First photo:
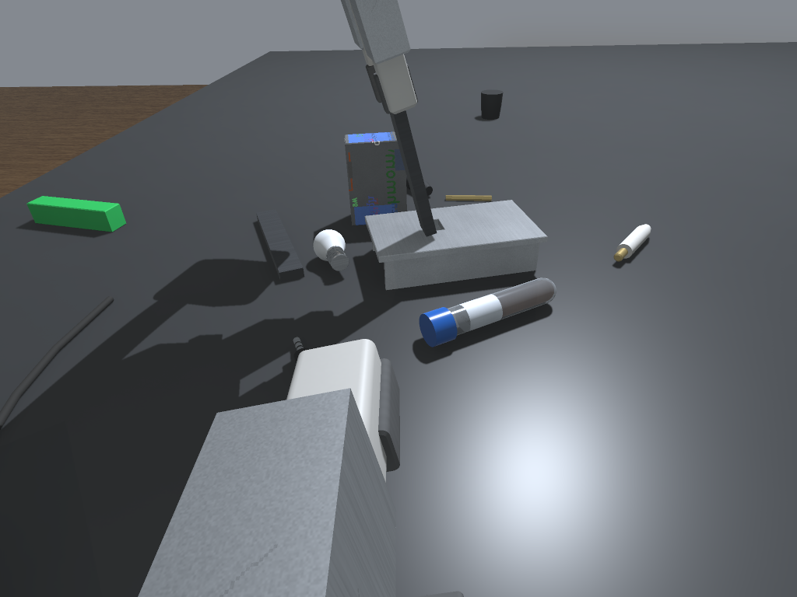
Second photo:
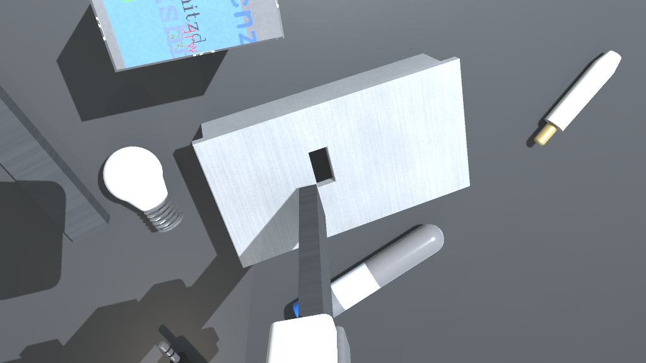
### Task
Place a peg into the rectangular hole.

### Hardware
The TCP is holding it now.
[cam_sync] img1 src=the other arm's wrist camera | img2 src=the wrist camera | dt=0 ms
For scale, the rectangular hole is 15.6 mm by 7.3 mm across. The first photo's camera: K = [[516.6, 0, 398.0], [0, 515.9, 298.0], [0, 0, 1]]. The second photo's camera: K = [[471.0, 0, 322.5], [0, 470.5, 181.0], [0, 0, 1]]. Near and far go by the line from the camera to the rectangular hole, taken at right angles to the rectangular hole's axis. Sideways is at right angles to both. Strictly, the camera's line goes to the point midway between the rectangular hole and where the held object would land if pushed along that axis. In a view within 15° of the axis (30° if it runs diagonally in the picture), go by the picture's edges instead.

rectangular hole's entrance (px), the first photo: x=435, y=224
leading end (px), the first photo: x=428, y=229
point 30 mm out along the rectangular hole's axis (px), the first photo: x=436, y=179
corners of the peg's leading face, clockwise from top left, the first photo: x=420, y=226, x=430, y=222, x=437, y=233, x=426, y=236
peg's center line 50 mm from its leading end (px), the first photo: x=408, y=152
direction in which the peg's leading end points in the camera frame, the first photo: [0.26, 0.78, 0.58]
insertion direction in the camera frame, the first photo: [0.03, 0.83, 0.56]
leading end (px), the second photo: x=312, y=201
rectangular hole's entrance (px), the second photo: x=322, y=167
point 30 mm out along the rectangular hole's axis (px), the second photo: x=346, y=205
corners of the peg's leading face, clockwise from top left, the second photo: x=299, y=187, x=316, y=183, x=325, y=215, x=308, y=219
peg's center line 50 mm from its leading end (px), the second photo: x=316, y=293
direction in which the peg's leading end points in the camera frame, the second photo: [-0.04, -0.50, 0.86]
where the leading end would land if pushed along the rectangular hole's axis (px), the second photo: x=310, y=198
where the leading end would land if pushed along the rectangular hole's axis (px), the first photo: x=428, y=233
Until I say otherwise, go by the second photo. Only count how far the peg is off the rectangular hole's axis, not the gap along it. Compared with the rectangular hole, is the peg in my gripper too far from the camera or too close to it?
It's too far from the camera.
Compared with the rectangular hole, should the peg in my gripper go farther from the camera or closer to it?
It should go closer to the camera.
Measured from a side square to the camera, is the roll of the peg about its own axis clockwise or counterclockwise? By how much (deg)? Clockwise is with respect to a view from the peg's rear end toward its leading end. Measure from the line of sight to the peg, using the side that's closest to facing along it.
counterclockwise, 12°
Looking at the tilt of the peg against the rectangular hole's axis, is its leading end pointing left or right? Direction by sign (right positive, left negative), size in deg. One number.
+13
